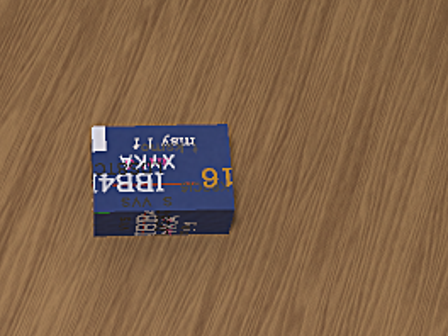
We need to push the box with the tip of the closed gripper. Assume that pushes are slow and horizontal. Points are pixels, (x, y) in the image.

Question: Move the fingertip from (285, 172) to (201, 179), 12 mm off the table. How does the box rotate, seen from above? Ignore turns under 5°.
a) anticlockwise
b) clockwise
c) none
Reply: c
